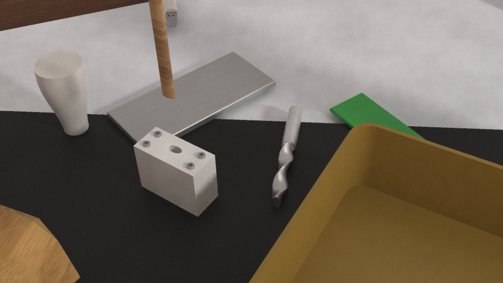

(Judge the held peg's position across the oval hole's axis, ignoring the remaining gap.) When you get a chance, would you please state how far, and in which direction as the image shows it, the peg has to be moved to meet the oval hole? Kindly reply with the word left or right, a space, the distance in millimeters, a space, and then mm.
left 0.8 mm
